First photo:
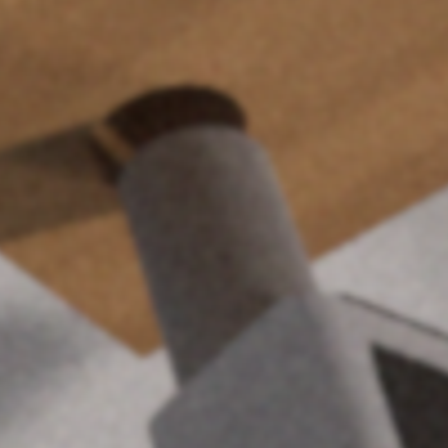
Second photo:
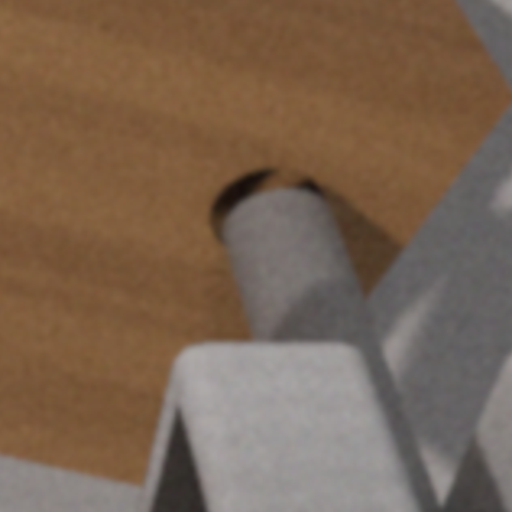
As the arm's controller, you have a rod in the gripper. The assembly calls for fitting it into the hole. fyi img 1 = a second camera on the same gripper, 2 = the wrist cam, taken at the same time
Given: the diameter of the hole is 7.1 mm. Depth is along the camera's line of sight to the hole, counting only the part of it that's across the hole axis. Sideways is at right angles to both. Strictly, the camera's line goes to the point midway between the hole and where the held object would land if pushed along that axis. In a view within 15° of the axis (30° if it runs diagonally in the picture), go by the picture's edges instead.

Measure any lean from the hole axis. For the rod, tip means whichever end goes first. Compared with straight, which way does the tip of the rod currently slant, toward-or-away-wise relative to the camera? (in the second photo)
Toward the camera
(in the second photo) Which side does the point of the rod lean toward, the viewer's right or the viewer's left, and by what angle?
The viewer's right, 2°
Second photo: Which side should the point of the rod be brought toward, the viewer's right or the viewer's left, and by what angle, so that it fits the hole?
The viewer's left, 2°
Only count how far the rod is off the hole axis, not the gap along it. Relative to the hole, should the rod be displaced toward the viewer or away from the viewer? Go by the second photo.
Away from the viewer
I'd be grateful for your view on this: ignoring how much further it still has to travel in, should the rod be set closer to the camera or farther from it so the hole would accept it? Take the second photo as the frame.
farther
